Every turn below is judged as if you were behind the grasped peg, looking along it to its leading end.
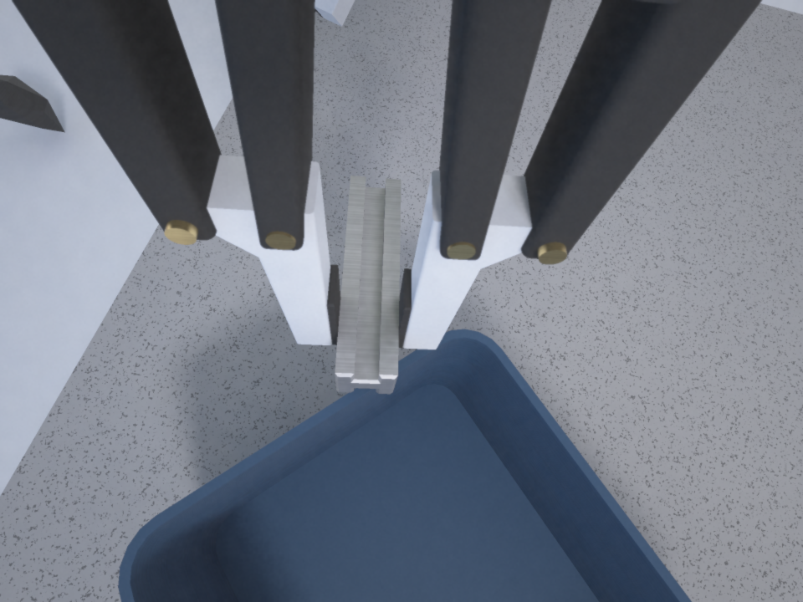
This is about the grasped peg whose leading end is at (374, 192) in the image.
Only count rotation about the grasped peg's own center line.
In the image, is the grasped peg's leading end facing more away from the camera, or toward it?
away

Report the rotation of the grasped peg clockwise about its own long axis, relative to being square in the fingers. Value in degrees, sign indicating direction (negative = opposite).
1
